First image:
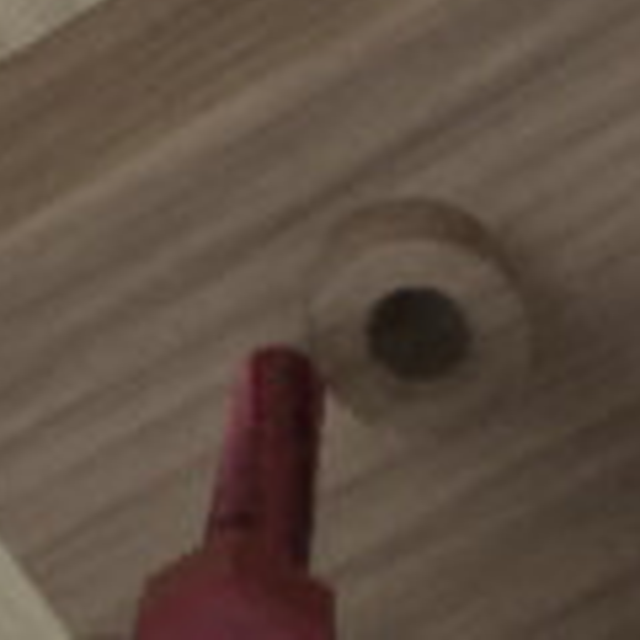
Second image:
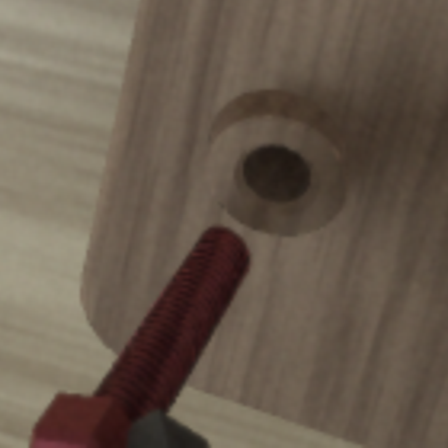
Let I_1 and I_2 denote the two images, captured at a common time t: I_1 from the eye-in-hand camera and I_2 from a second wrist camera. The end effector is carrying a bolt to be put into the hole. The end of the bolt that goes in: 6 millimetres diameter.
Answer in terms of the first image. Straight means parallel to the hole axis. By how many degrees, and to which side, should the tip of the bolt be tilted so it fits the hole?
4° to the left

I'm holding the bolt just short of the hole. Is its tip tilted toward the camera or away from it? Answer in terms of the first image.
Away from the camera.

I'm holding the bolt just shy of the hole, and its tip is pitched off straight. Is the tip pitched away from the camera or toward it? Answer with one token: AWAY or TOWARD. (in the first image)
AWAY

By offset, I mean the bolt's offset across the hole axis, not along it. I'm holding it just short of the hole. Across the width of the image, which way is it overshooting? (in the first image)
To the left.

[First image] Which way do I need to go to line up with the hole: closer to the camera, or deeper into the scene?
Closer to the camera.

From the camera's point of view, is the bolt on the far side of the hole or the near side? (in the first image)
The far side

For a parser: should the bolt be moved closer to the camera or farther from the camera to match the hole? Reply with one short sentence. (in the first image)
It should be moved closer to the camera.
